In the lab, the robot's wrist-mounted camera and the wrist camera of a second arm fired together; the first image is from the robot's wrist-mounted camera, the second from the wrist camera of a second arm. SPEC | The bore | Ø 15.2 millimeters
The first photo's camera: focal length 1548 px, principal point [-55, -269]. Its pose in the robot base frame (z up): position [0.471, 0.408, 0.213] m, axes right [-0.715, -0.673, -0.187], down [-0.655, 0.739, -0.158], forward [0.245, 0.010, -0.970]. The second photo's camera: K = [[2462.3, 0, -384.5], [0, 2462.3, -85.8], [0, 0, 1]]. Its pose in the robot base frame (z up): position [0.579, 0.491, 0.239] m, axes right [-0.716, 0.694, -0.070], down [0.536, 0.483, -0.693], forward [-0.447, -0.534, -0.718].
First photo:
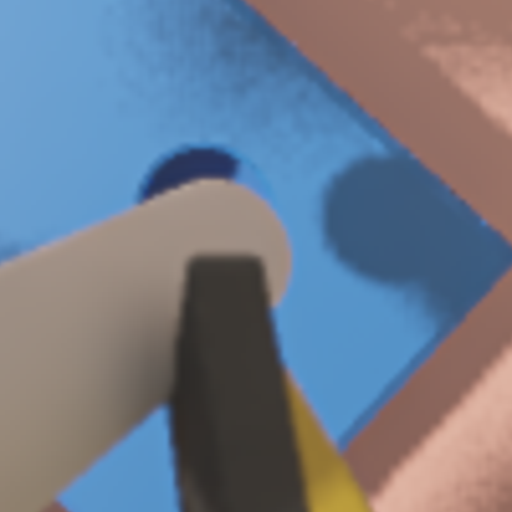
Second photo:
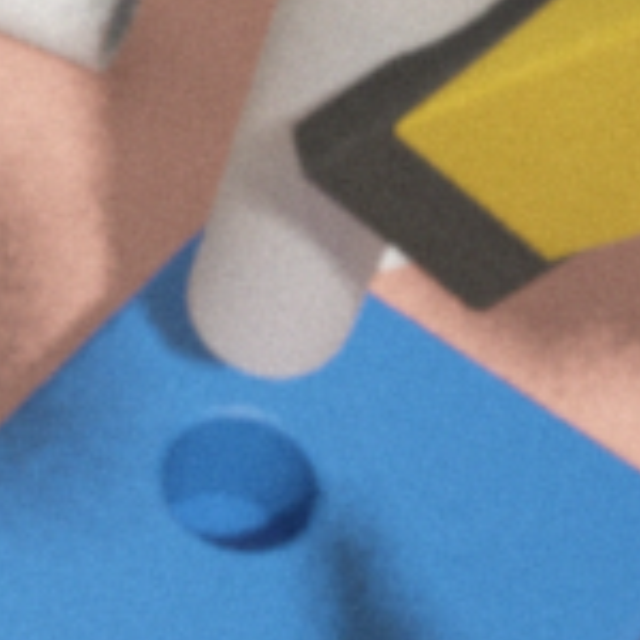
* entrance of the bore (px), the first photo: [205, 215]
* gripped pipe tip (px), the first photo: [218, 254]
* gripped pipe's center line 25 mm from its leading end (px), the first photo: [145, 299]
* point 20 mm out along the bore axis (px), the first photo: [201, 243]
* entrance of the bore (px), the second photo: [240, 477]
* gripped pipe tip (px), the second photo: [269, 301]
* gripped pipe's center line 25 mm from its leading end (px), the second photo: [314, 187]
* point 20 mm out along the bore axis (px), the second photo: [265, 363]
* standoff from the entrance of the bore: 27.1 mm
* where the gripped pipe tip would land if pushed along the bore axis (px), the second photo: [236, 460]
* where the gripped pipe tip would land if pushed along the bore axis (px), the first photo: [222, 214]
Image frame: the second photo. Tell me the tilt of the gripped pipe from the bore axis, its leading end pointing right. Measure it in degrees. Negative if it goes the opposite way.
-4
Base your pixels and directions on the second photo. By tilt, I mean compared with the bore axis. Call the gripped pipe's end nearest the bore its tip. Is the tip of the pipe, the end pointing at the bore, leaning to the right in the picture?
No
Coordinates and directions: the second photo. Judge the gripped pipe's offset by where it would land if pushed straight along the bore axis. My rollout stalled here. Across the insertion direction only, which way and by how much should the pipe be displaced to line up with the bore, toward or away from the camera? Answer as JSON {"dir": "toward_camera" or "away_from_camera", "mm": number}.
{"dir": "toward_camera", "mm": 1.8}
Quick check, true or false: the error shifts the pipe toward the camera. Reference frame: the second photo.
False
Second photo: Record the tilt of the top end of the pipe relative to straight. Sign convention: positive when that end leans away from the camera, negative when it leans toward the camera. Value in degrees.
-13°
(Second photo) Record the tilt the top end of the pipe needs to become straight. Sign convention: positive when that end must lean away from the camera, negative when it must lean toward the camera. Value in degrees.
13°
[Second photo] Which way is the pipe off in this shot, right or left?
It's off to the left.
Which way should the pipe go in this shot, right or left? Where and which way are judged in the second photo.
It should go right.
